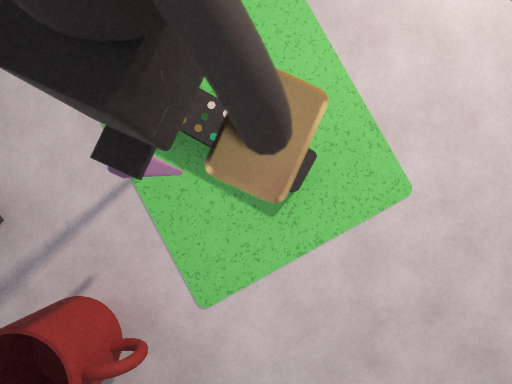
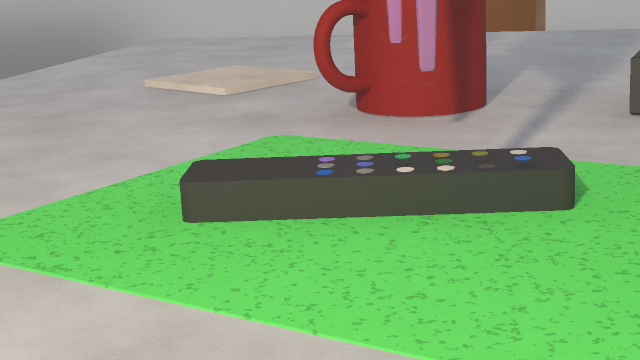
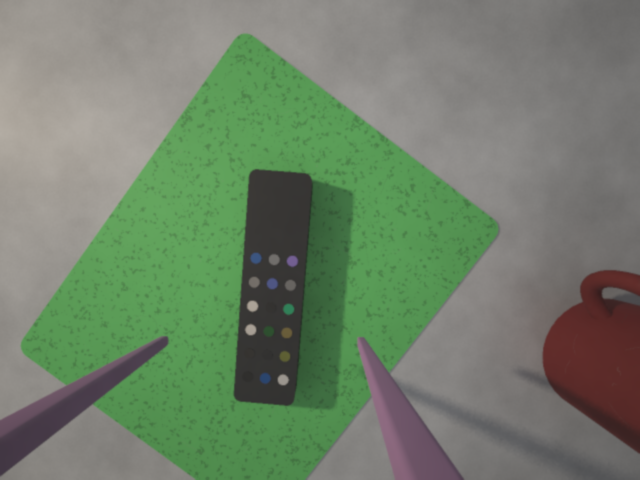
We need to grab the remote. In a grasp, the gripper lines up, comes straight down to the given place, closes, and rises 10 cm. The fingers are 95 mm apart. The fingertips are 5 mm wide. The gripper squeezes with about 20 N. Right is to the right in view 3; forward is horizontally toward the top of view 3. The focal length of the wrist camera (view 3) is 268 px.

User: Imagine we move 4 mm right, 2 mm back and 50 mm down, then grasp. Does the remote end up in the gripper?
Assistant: Yes
